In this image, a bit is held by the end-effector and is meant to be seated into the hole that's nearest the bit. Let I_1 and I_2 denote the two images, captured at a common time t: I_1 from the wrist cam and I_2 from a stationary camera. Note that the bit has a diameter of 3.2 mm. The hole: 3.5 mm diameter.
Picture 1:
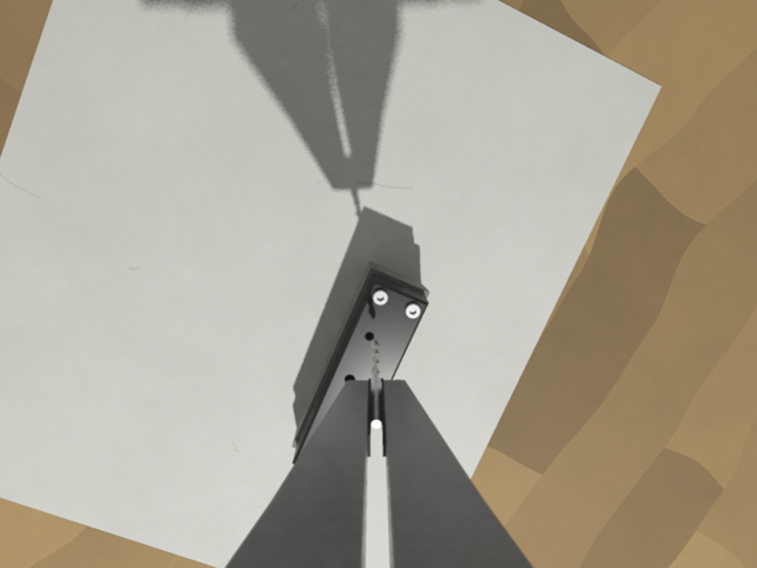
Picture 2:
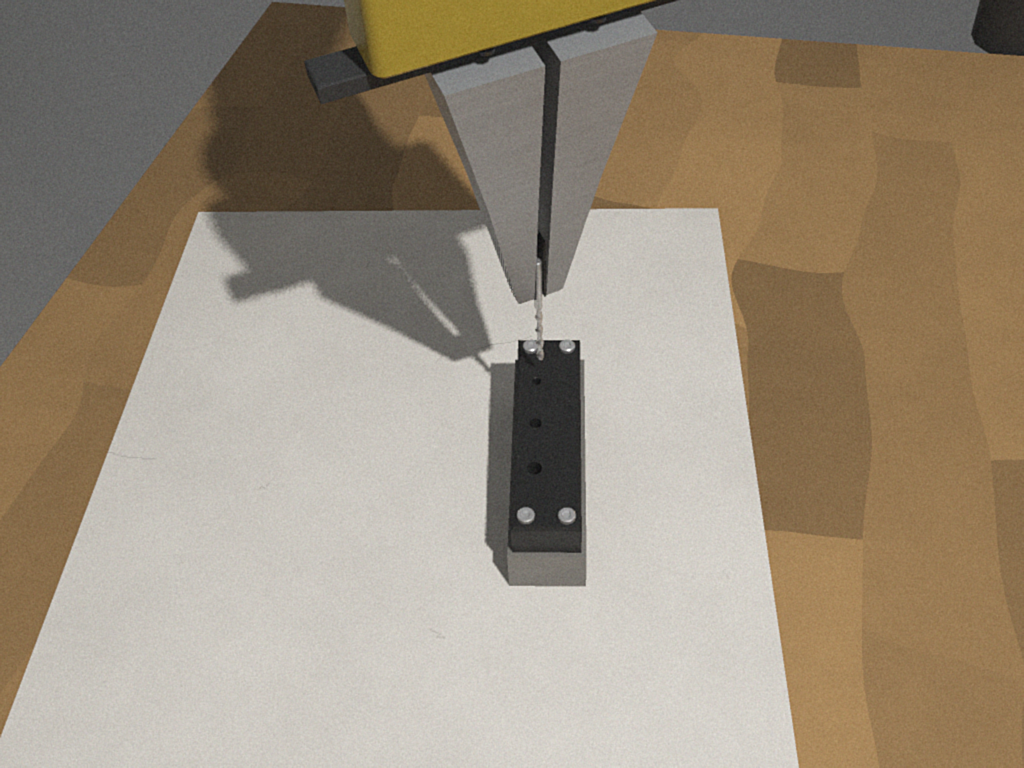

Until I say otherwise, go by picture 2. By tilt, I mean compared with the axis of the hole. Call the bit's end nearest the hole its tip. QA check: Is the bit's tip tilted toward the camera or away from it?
The tip is tilted 4° away from the camera.

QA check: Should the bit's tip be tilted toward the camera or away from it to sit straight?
The tip should be tilted 4° toward the camera.

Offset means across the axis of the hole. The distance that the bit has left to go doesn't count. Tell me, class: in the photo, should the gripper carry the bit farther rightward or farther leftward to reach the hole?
It should carry it farther leftward.

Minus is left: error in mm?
2 mm

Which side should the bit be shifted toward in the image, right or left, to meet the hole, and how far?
Left, 2 mm

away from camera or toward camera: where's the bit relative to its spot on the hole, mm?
away from camera, 2 mm

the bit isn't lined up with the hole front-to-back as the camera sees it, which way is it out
back, away from the camera
